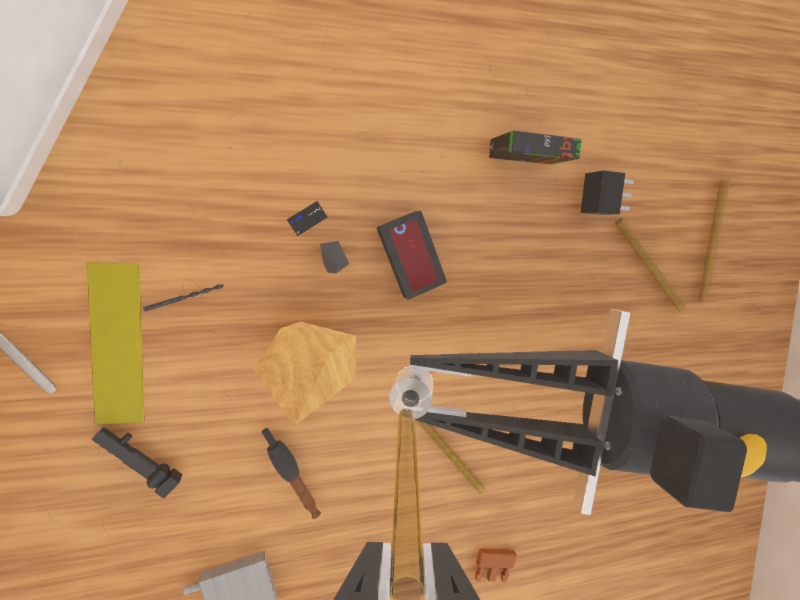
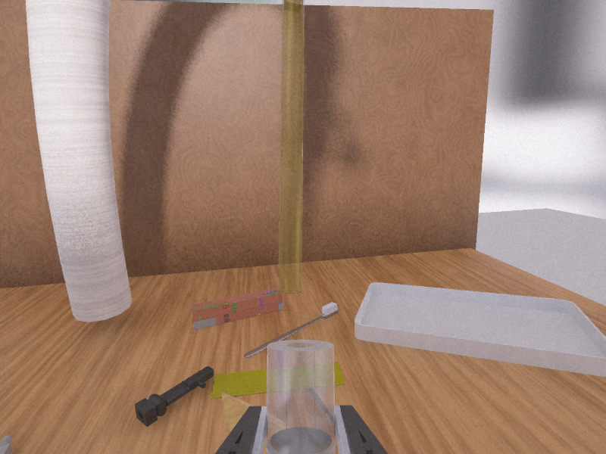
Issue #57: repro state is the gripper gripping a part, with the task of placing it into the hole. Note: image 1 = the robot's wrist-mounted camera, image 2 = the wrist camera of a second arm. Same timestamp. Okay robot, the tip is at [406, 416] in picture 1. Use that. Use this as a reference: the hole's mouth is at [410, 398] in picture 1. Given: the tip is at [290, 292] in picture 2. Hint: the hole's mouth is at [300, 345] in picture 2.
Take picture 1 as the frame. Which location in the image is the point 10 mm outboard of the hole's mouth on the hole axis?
[408, 404]

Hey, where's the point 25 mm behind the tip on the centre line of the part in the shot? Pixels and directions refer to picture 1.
[406, 434]

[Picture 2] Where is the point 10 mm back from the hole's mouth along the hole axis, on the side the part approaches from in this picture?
[300, 315]

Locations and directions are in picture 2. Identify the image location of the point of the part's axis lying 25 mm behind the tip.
[290, 223]

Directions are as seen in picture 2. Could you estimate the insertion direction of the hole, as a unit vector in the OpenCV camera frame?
[0.01, 0.99, -0.16]

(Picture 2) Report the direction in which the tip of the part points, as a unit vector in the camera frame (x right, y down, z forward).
[-0.01, 1.00, -0.07]

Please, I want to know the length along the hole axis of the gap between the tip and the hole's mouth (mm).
18 mm

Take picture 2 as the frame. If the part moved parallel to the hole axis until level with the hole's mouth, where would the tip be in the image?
[290, 345]

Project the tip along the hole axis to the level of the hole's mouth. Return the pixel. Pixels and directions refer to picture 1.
[409, 405]

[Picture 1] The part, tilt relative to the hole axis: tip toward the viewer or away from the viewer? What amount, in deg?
away, 1°

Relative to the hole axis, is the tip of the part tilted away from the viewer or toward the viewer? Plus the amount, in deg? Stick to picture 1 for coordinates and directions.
away, 1°

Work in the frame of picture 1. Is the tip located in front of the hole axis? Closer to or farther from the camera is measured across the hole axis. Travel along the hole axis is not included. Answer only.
no

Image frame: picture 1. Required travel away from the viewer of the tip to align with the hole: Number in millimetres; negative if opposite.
-4

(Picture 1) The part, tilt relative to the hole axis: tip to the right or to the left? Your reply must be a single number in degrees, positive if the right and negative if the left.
-5

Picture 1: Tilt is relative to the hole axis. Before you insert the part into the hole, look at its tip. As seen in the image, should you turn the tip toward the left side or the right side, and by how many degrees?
The right side, 5 degrees

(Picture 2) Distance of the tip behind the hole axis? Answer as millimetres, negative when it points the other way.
0

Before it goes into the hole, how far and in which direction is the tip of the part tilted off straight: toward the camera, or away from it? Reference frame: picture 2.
5° away from the camera
